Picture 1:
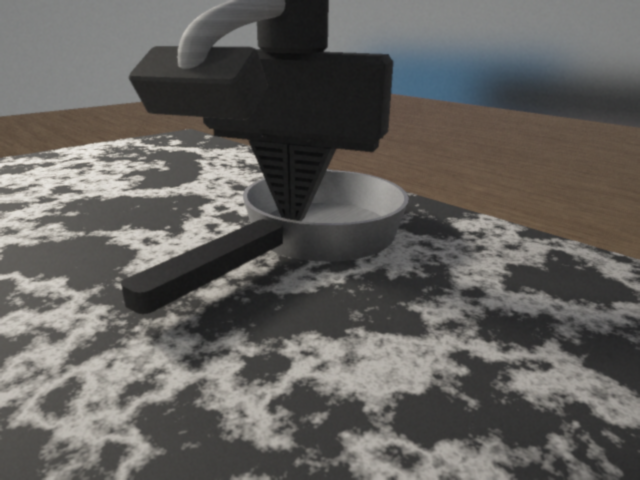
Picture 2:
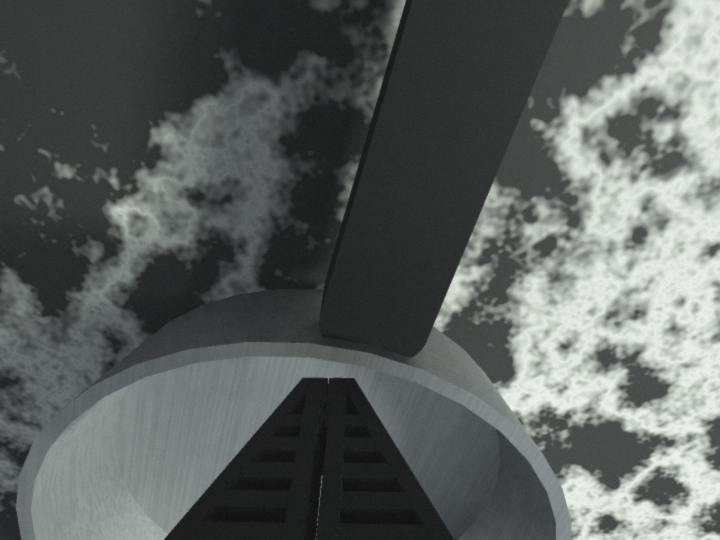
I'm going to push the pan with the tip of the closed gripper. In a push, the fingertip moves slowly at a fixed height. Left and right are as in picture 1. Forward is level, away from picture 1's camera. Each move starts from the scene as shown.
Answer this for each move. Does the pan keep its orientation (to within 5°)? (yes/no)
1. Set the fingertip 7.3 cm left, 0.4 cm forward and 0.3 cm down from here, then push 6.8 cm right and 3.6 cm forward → no
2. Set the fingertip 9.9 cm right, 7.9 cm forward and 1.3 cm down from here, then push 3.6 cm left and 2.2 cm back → yes
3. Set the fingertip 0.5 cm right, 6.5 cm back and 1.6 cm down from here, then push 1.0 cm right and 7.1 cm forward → yes
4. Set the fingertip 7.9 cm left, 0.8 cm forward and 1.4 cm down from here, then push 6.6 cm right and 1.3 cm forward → yes
